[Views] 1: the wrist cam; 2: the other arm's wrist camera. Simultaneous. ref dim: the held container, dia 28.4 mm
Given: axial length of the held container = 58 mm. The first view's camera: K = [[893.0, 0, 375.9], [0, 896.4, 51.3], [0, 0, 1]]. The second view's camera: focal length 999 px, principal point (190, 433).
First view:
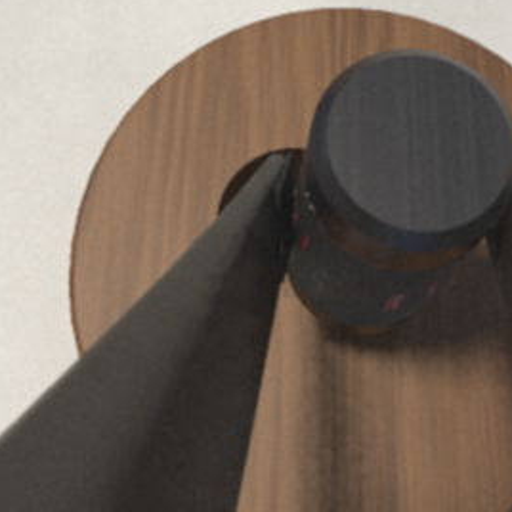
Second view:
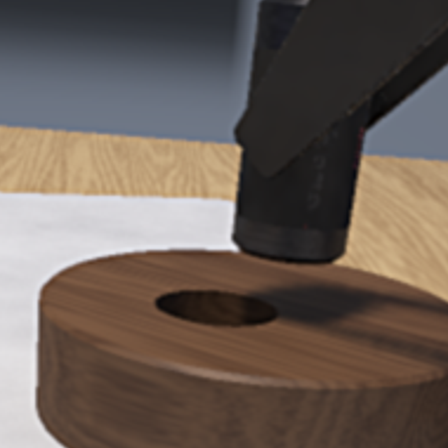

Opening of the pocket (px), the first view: (293, 219)
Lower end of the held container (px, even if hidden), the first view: (360, 257)
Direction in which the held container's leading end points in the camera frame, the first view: [-0.15, 0.46, 0.87]
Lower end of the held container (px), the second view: (287, 253)
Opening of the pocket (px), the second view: (216, 307)
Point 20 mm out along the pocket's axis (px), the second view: (225, 227)
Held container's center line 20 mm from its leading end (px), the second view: (298, 170)
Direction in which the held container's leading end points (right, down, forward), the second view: [-0.10, 0.92, 0.37]
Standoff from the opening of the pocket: 14.1 mm
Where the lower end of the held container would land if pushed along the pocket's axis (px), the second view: (280, 308)
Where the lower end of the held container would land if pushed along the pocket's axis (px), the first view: (353, 275)
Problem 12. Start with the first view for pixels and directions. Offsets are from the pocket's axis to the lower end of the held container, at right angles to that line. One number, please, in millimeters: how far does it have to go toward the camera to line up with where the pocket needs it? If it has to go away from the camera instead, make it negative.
-8.3 mm
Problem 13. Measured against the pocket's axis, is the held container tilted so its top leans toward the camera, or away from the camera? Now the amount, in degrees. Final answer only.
Away, 1°
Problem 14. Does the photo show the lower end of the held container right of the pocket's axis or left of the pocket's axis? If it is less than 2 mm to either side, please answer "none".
Right
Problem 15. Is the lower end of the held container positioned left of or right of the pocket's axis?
Right
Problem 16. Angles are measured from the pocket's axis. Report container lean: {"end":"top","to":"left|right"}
{"end":"top","to":"right"}
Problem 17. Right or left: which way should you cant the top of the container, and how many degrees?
Left, 2 degrees
